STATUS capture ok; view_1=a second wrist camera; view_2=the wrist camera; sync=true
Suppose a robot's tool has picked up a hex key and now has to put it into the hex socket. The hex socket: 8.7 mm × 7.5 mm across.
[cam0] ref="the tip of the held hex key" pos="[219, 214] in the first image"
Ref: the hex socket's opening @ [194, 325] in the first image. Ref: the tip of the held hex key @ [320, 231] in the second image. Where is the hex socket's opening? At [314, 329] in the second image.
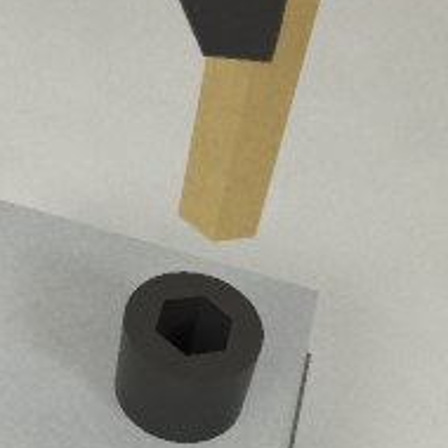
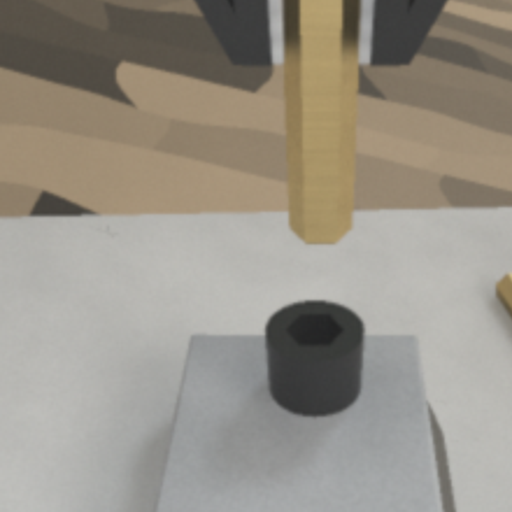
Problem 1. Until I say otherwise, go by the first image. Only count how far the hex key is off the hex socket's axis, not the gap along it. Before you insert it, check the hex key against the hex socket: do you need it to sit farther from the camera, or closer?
Farther

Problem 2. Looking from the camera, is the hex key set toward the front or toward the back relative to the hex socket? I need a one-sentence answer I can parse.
It is set toward the front.

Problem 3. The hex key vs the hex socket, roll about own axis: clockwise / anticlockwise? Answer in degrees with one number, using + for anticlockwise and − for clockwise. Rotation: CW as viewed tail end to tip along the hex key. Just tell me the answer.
0

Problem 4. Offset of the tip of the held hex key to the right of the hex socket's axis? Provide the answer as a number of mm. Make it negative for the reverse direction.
0.0

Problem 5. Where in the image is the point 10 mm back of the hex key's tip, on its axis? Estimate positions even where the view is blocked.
[241, 120]

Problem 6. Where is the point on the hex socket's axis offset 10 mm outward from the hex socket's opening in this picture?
[210, 254]

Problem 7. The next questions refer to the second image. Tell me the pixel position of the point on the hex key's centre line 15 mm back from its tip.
[321, 111]

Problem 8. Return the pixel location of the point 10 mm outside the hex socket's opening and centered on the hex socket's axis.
[314, 270]

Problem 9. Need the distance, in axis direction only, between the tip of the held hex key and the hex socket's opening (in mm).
15.8

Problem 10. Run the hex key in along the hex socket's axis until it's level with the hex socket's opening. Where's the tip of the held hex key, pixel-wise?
[320, 329]

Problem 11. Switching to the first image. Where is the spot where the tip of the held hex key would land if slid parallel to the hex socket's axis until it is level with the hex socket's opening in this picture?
[193, 331]
